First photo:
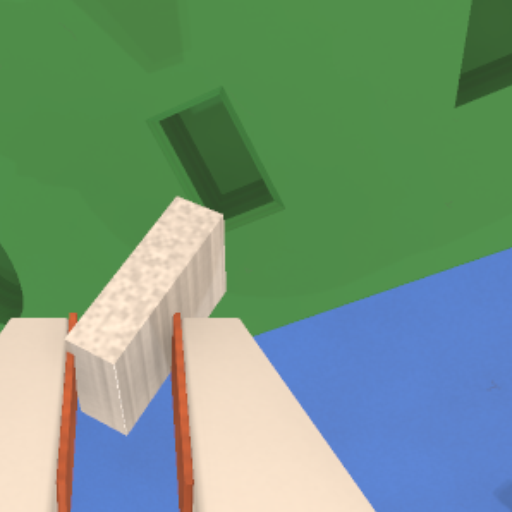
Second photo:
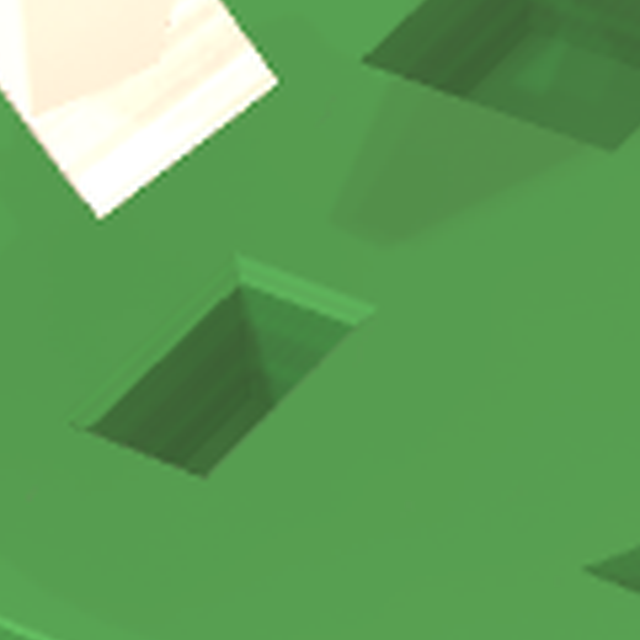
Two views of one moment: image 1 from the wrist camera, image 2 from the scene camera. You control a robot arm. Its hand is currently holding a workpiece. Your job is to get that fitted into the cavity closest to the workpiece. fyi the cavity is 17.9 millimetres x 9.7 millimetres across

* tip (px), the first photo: [202, 244]
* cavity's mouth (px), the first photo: [215, 164]
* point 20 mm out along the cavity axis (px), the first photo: [197, 227]
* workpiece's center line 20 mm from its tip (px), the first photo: [114, 364]
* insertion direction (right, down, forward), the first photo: [0.20, -0.37, 0.91]
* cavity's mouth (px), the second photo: [220, 363]
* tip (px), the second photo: [177, 138]
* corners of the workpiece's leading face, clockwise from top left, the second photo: [77, 193], [252, 59], [278, 82], [100, 218]
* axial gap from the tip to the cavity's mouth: 20.9 mm
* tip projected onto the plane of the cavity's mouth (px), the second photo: [201, 379]
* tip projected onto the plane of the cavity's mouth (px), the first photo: [220, 177]
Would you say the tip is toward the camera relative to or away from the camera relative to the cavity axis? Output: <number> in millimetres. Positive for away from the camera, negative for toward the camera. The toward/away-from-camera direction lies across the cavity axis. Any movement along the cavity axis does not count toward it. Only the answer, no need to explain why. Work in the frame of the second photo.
-1.5
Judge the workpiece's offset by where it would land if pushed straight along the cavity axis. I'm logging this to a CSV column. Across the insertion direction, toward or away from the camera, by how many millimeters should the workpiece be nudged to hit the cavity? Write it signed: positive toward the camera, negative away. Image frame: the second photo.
-1.5
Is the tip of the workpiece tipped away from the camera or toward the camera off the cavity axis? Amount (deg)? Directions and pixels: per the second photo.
toward, 14°
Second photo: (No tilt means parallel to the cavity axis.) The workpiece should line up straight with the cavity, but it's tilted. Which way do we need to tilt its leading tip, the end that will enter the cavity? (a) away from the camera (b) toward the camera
a
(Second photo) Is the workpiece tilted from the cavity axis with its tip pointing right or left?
right
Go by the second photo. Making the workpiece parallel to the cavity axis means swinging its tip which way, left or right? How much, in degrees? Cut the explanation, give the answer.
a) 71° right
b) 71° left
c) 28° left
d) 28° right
c
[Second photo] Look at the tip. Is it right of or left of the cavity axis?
left
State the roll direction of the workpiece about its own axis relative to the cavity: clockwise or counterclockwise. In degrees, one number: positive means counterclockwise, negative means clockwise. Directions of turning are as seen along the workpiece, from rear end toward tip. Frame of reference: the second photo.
-32
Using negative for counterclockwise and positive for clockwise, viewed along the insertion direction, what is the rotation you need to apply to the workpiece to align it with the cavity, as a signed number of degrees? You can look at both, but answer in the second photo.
-32°
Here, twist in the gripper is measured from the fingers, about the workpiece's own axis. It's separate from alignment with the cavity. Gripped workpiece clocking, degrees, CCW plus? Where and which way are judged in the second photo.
+6°
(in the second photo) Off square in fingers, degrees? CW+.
-6°
